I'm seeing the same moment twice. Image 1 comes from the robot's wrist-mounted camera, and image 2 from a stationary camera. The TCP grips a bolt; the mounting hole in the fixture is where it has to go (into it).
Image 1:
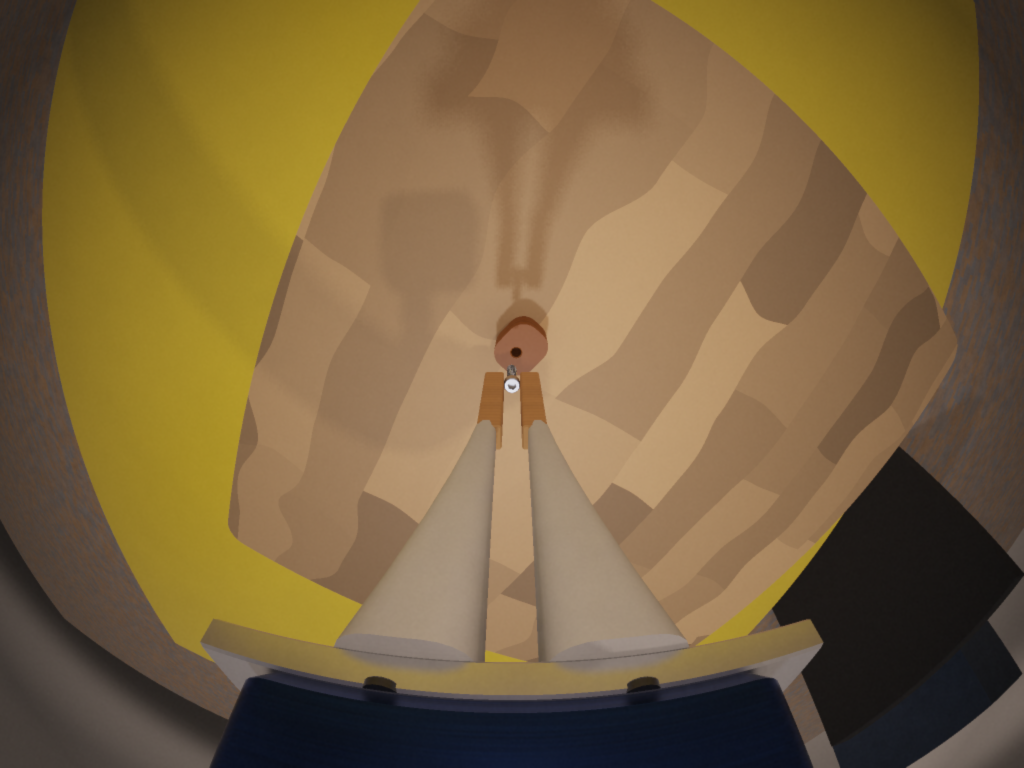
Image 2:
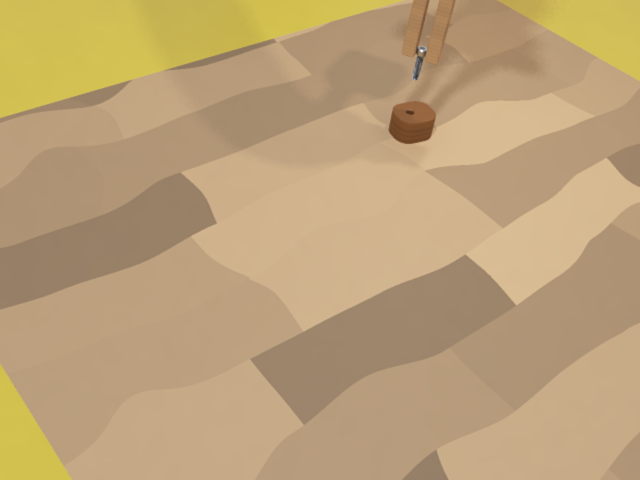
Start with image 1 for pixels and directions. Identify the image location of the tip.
[511, 368]
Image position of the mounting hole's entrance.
[516, 352]
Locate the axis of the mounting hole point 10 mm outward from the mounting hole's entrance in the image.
[515, 360]
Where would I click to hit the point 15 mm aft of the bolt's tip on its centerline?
[511, 381]
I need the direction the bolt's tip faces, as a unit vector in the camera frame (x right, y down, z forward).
[-0.01, -0.37, 0.93]
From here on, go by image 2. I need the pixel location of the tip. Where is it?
[414, 78]
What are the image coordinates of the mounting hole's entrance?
[410, 111]
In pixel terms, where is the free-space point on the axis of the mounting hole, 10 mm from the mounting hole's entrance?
[413, 97]
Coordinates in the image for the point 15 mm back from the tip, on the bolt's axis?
[420, 55]
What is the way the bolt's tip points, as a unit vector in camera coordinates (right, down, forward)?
[-0.15, 0.74, 0.66]
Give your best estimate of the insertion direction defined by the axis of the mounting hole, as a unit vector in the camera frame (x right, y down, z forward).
[-0.11, 0.72, 0.68]
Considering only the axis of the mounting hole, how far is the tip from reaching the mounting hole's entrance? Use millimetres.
22 mm
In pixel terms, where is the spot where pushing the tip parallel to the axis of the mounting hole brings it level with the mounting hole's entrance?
[407, 110]
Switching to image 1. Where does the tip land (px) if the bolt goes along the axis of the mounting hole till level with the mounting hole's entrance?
[512, 351]
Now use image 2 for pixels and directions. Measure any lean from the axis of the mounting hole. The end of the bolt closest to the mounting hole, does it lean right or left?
It leans left.
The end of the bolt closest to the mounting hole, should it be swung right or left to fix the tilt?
It should be swung right.
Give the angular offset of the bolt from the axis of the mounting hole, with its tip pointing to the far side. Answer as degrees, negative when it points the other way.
-2
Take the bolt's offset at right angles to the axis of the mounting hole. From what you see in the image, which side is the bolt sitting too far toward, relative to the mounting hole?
The left
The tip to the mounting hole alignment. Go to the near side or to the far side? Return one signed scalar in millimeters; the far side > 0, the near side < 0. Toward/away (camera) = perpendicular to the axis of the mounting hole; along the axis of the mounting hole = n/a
-1
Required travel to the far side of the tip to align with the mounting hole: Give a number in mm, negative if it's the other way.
-1
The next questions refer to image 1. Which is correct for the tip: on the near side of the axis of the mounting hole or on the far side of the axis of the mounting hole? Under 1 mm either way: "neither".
neither
